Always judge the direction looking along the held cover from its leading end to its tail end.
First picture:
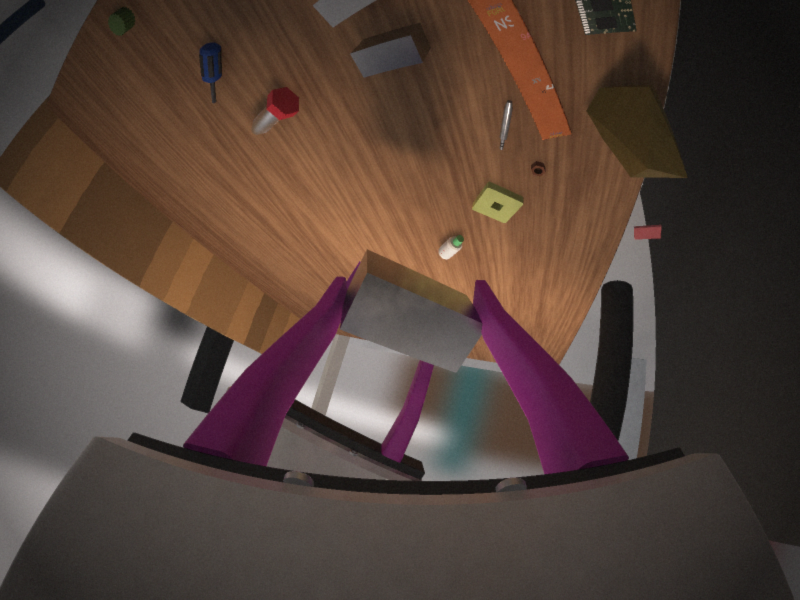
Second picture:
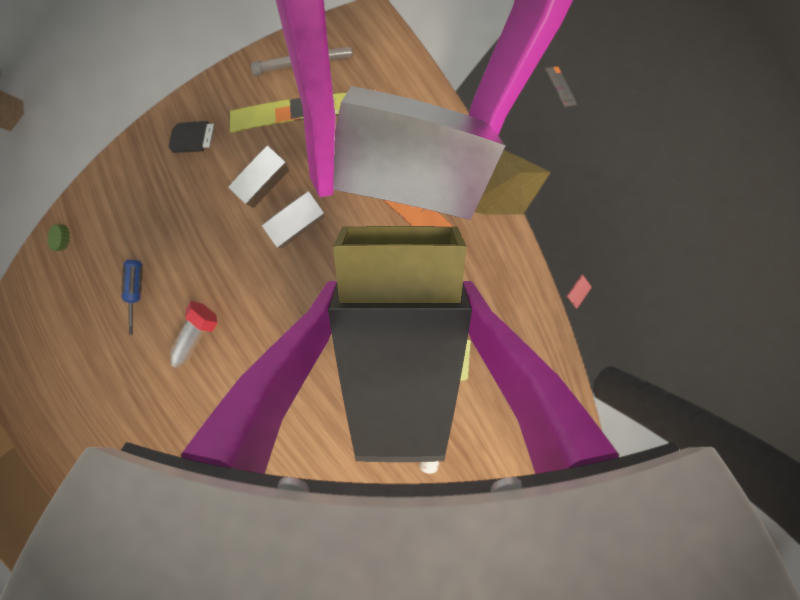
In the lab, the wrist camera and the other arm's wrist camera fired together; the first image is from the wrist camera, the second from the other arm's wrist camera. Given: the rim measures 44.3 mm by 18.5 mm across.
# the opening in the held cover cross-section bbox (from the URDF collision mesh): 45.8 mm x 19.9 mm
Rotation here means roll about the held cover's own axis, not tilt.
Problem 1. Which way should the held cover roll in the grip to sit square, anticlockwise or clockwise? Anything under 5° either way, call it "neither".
clockwise
